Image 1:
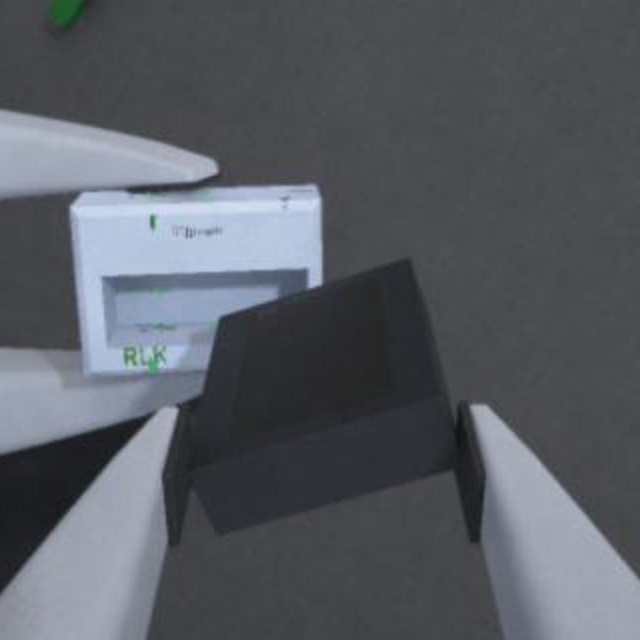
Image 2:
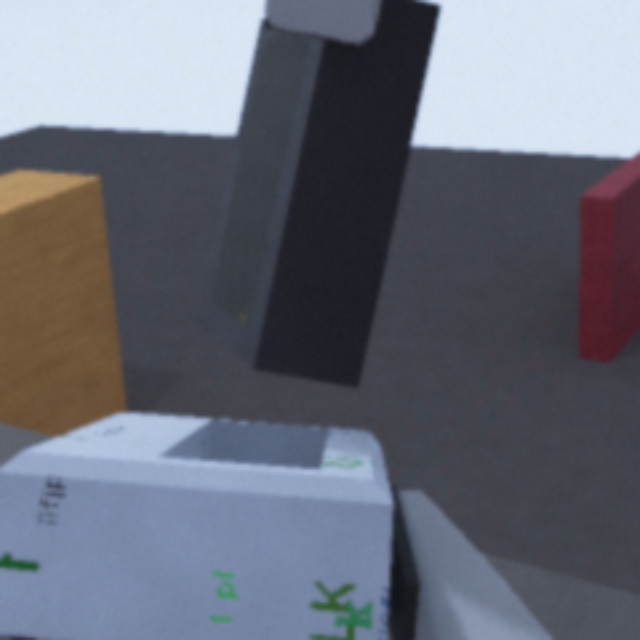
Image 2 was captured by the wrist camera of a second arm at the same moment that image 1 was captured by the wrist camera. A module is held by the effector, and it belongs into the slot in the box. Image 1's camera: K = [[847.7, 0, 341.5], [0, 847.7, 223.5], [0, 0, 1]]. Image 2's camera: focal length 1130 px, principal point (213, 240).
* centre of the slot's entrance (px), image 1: (207, 308)
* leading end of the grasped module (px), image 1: (324, 314)
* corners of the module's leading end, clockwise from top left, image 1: (219, 316), (409, 257), (428, 313), (243, 369)
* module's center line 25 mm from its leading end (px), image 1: (324, 370)
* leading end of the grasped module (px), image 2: (267, 351)
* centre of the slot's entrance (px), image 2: (256, 440)
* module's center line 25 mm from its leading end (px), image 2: (298, 207)
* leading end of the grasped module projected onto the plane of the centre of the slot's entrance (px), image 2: (263, 422)
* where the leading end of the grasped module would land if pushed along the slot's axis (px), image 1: (320, 299)

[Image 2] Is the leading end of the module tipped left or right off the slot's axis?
left

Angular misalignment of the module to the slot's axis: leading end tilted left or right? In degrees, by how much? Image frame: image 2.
9° left

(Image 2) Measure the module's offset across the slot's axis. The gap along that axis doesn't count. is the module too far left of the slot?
no

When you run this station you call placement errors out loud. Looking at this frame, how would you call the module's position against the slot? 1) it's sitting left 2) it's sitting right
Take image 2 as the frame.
2

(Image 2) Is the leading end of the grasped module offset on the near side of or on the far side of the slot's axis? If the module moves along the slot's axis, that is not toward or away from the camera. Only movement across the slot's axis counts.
far side

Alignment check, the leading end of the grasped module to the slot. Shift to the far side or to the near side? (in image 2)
near side

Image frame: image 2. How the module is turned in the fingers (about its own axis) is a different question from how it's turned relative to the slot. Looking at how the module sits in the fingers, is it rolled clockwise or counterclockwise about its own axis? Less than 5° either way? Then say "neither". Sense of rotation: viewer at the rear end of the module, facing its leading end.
counterclockwise

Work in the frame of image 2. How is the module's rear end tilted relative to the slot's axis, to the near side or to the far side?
near side

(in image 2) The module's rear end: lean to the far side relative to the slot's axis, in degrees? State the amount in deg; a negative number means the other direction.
-5

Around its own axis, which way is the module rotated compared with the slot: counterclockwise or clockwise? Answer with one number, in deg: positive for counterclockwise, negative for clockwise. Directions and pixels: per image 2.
19
